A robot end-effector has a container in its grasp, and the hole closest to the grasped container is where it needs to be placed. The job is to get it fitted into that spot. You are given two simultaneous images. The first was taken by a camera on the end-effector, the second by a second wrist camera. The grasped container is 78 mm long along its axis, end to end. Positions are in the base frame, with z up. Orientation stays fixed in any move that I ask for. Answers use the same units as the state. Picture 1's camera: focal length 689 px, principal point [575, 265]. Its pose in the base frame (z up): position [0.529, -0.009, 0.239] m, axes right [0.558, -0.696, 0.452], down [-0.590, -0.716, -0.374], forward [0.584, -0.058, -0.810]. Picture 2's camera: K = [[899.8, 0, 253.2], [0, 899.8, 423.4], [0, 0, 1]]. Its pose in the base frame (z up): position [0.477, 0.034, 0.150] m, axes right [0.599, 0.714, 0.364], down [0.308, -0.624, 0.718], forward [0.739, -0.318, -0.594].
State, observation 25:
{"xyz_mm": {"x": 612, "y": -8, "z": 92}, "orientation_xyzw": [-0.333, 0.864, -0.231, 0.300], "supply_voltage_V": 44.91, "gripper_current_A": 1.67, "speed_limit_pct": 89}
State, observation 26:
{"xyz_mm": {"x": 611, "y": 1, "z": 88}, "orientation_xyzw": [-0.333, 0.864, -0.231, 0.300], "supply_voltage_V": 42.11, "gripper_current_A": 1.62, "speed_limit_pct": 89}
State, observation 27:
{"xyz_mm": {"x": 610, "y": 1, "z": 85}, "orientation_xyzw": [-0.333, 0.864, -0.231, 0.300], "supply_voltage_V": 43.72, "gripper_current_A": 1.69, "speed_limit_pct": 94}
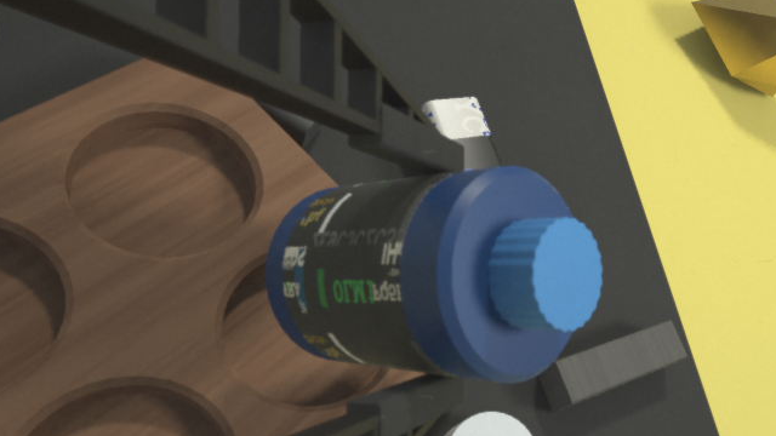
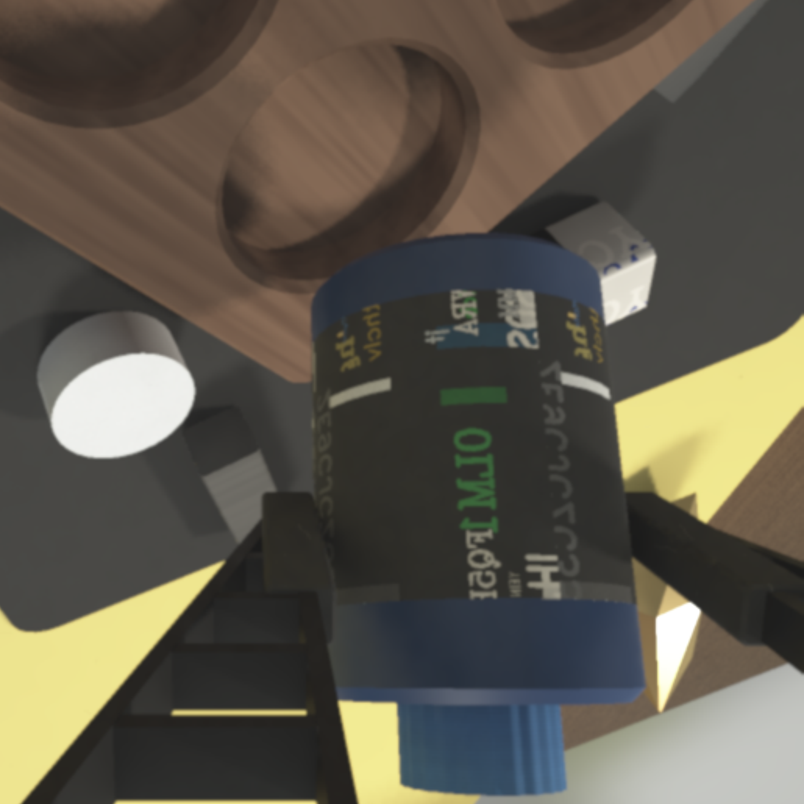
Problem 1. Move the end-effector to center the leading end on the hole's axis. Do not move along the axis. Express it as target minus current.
{"x": -6, "y": -1, "z": 0}
